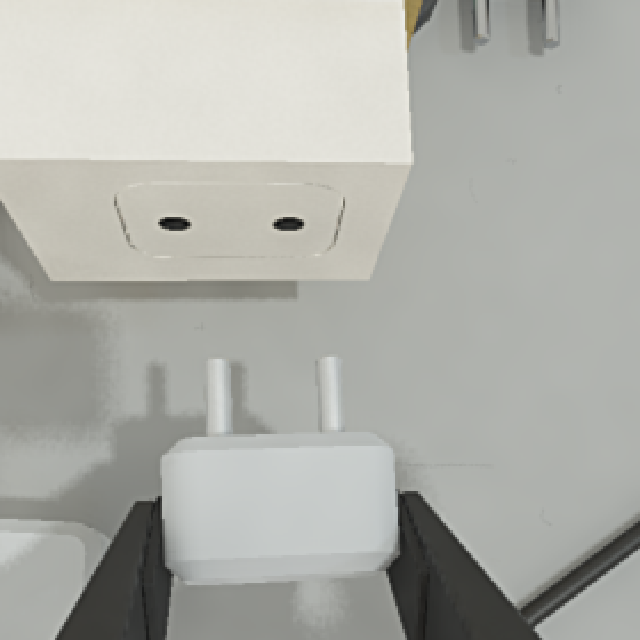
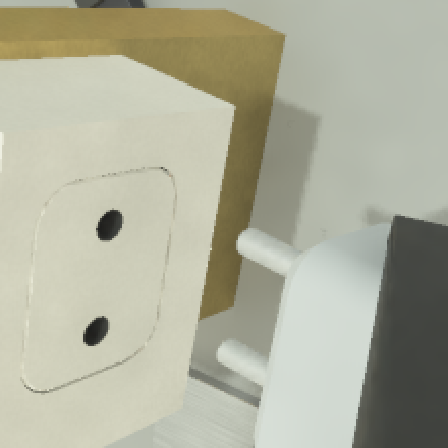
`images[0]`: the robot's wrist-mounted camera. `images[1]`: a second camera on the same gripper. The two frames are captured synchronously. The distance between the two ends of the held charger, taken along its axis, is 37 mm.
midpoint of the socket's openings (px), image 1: [232, 224]
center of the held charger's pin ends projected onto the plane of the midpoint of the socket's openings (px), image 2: [126, 239]
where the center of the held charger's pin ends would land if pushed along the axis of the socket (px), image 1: [268, 234]
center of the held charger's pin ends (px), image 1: [273, 359]
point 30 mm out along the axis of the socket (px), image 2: [250, 359]
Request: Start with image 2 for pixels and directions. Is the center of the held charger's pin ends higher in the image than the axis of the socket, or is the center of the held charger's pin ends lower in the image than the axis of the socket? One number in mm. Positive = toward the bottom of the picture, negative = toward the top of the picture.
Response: -7
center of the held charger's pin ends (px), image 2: [234, 295]
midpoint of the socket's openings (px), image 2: [102, 279]
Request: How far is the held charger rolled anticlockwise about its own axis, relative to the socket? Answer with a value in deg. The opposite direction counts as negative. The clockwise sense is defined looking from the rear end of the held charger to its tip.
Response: 0
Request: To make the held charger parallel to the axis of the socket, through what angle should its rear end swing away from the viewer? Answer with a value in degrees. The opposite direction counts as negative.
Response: 1
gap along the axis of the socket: 22 mm
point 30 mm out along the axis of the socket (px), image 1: [237, 399]
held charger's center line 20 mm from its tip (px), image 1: [278, 474]
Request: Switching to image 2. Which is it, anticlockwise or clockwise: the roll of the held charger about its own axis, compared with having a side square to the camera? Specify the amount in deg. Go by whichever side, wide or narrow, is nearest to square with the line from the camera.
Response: anticlockwise, 31 degrees
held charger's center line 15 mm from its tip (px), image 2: [311, 336]
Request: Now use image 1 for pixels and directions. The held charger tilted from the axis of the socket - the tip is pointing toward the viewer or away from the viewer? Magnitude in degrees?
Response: away, 1 degree
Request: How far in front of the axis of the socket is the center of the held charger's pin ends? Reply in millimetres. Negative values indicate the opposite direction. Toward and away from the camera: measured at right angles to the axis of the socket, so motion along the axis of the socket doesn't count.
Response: -4
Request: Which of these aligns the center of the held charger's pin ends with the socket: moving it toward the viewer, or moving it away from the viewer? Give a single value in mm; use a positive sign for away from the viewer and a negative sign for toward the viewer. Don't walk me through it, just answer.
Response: -4
